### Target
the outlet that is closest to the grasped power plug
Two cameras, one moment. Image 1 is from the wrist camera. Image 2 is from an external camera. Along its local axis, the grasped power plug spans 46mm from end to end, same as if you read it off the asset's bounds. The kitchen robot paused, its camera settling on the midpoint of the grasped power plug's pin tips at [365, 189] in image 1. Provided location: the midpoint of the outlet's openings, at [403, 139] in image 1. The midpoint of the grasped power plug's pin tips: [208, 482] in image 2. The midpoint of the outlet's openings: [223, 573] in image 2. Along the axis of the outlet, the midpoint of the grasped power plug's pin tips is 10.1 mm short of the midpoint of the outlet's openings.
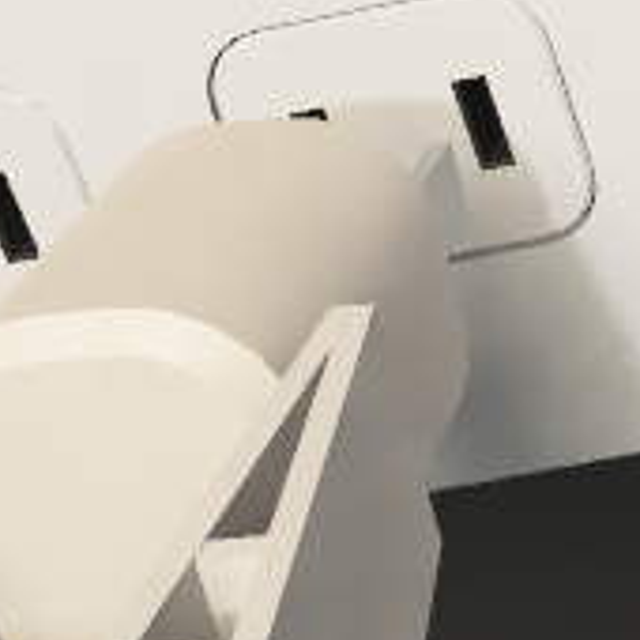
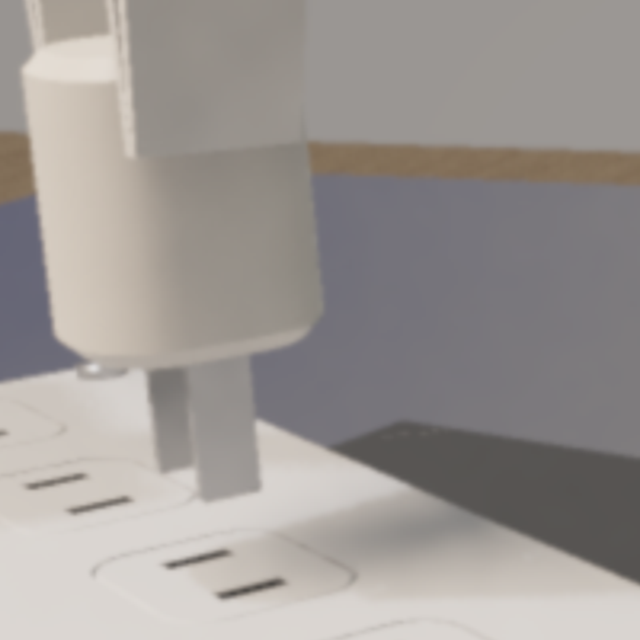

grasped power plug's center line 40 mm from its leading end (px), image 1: [159, 476]
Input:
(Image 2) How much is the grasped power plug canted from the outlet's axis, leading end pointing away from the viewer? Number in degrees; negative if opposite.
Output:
1
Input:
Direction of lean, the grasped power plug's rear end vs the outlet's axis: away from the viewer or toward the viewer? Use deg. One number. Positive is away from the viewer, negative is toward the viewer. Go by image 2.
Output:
-1
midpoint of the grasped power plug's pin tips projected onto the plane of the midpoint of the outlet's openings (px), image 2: [216, 574]
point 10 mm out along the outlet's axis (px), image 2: [215, 482]
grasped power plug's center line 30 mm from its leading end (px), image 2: [177, 198]
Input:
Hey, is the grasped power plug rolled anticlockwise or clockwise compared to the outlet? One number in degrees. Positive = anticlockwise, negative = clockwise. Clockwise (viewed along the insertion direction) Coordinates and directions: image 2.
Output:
-5
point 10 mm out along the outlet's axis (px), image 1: [364, 197]
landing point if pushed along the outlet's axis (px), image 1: [404, 130]
